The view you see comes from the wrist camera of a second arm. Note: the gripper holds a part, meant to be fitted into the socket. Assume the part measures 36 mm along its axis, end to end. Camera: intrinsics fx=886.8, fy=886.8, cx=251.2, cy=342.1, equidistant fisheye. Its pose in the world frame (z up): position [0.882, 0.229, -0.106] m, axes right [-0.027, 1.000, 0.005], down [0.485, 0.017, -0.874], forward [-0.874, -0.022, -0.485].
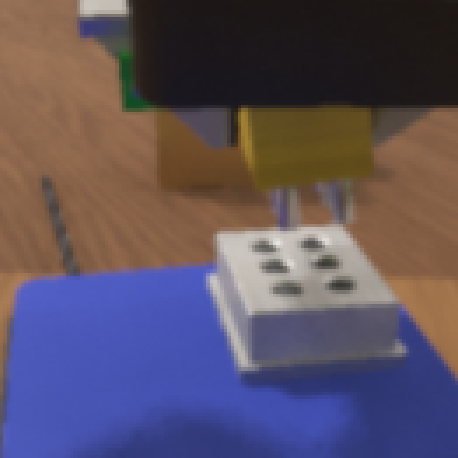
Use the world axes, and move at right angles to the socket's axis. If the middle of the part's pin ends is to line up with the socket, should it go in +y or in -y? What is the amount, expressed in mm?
2 mm -y
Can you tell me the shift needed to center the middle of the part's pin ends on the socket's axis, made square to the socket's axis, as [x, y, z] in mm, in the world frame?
[4.6, -1.6, 0.0]
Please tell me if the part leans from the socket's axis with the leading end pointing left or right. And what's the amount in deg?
7° right
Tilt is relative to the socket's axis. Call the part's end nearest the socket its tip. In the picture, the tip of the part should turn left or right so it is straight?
left
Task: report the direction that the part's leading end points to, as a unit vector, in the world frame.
[0.03, 0.12, -0.99]
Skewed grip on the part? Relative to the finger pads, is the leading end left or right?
Right
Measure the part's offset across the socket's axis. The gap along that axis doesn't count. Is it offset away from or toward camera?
Away
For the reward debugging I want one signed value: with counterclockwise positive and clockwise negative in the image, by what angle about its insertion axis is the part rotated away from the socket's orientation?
-6°
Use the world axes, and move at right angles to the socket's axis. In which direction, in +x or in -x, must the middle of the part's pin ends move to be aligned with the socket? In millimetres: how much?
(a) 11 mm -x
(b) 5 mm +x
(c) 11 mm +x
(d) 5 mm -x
b
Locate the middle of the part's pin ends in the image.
[308, 207]
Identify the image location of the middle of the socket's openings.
[301, 263]
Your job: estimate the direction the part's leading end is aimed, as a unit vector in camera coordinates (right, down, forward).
[0.12, 0.89, 0.45]
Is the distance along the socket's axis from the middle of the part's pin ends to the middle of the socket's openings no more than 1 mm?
No
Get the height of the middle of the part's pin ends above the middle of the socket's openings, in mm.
12
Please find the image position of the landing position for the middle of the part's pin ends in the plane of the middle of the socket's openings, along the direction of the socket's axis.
[307, 256]
